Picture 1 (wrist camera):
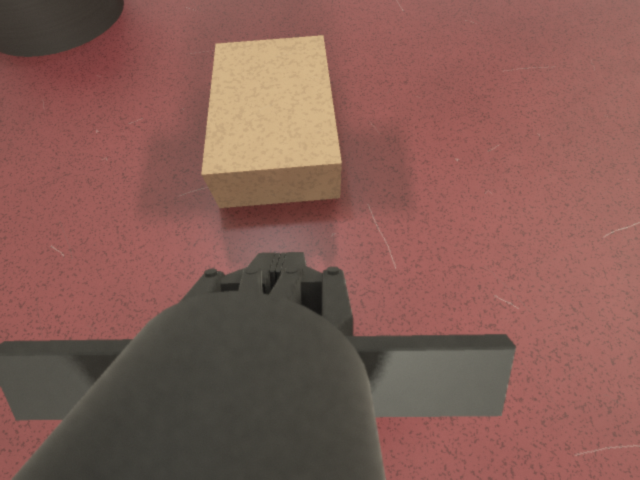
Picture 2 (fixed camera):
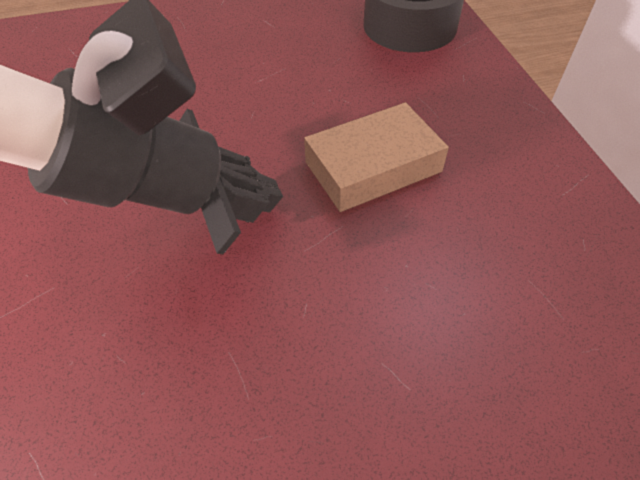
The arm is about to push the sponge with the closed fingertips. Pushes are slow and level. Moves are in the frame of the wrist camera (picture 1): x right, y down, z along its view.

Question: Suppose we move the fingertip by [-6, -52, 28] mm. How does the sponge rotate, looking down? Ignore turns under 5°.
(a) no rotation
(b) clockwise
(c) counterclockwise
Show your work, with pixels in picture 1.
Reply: The push goes from [282, 272] to [277, 168].
In picture 1, it goes mostly up.
The center of mass is at [274, 116].
The push's line passes through the center of mass.
Pushing up, through the center of mass, slides it with almost no turn.
Answer: a

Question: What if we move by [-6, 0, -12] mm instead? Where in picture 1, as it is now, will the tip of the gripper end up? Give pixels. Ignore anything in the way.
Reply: [263, 275]

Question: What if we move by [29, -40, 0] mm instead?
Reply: [348, 183]

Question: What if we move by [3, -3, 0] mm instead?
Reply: [287, 264]
